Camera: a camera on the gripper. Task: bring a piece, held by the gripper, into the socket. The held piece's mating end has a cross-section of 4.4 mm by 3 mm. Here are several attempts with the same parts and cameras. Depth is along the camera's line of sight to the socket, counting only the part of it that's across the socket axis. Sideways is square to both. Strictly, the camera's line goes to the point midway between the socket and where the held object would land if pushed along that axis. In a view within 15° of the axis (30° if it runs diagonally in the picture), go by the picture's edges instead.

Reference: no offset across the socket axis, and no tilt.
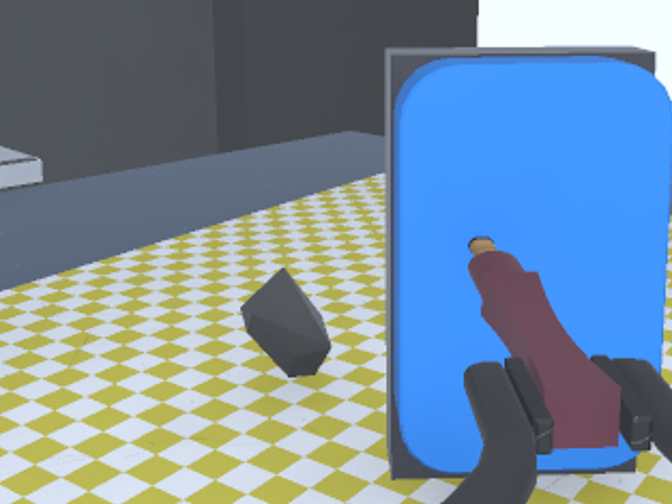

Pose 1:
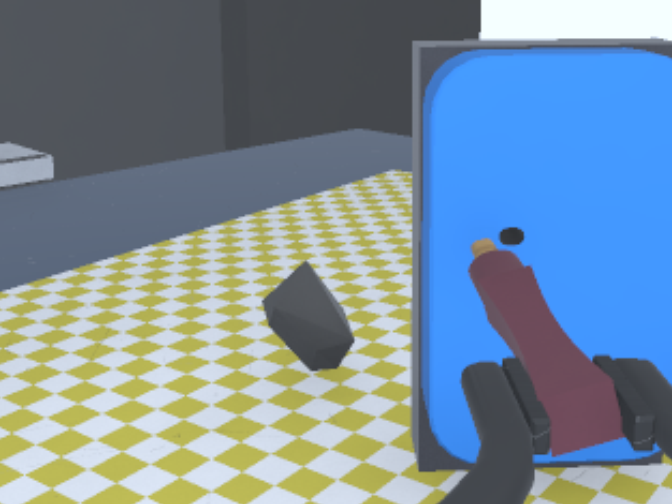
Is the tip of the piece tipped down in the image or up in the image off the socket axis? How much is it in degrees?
0 degrees

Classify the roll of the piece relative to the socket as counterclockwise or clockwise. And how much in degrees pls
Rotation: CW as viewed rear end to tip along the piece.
15 degrees counterclockwise

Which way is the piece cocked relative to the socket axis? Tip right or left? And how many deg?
0 degrees

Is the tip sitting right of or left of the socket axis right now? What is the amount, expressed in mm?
5.7 mm left
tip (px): [482, 246]
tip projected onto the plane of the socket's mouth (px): [481, 245]

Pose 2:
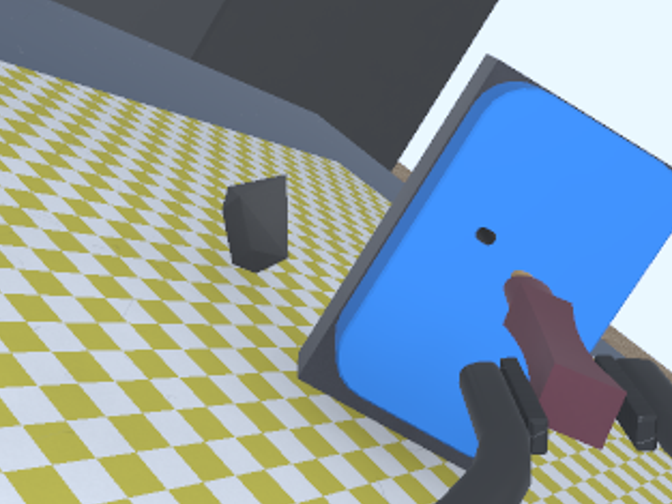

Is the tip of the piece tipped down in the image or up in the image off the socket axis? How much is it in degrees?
6 degrees down

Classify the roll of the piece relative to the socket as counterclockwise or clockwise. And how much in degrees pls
10 degrees counterclockwise

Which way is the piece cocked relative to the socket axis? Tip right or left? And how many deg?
7 degrees right

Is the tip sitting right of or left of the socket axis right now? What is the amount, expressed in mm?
1.2 mm right
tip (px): [522, 278]
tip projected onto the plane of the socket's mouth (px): [491, 231]

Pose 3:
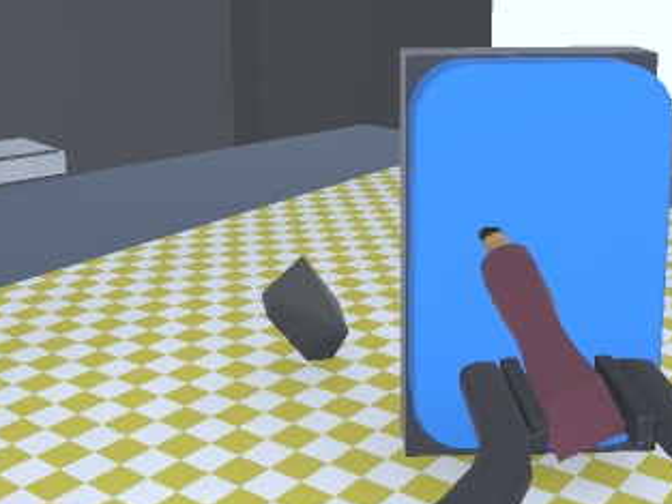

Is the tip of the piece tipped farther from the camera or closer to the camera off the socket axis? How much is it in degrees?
0 degrees

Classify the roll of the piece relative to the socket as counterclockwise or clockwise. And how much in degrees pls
26 degrees counterclockwise

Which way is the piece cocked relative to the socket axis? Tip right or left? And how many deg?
1 degree right
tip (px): [494, 240]
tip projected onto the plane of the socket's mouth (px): [484, 223]

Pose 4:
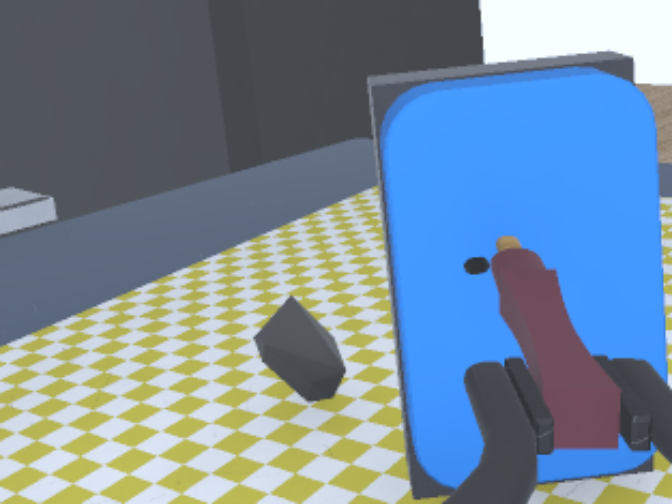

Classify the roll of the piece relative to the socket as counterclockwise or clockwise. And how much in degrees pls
5 degrees clockwise

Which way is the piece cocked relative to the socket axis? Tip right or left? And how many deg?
4 degrees right

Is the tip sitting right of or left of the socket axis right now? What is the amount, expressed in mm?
7.1 mm right
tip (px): [507, 243]
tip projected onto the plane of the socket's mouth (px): [504, 239]

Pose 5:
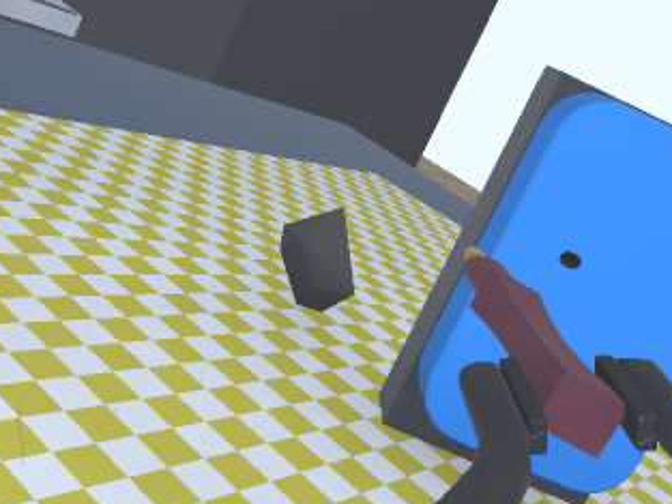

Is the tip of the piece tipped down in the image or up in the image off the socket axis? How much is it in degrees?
2 degrees down

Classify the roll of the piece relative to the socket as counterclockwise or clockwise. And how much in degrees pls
5 degrees clockwise

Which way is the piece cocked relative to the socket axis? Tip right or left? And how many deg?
1 degree left

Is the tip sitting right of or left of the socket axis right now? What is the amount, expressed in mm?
23.3 mm left
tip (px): [474, 256]
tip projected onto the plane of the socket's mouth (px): [459, 228]

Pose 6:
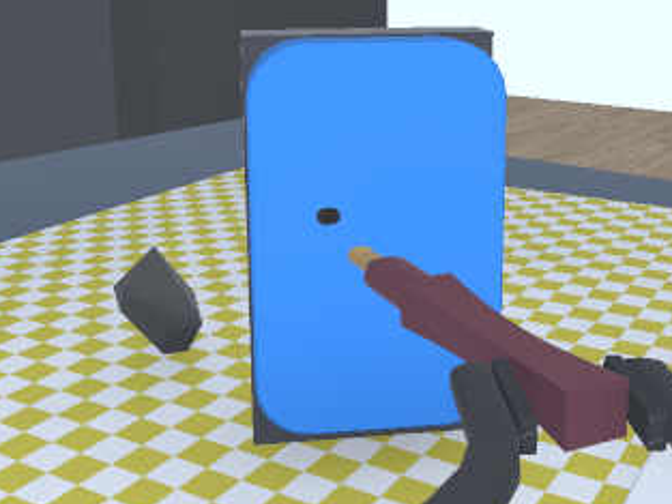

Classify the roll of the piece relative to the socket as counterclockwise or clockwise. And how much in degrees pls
0 degrees

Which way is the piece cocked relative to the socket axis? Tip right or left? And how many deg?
16 degrees left

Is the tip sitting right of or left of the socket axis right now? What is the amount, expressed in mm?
2.7 mm right
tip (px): [358, 254]
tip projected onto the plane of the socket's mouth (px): [348, 228]

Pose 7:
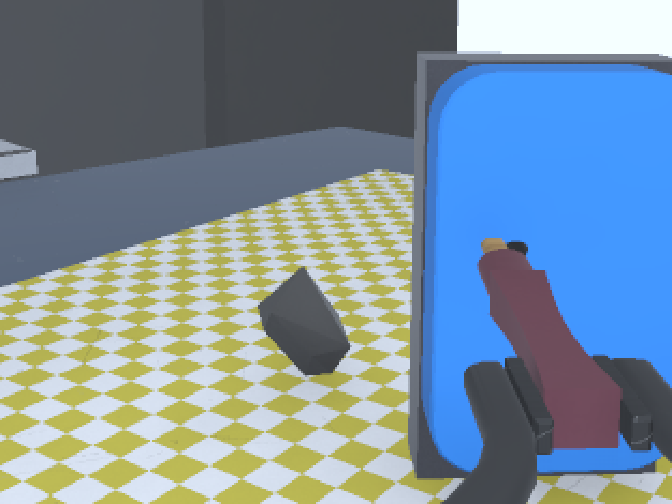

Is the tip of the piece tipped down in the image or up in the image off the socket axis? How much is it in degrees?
0 degrees

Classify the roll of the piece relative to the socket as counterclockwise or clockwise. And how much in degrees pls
1 degree counterclockwise

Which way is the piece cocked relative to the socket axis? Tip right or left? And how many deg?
3 degrees right

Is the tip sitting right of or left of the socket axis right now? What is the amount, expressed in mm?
4.9 mm left
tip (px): [492, 244]
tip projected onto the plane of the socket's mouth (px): [489, 240]
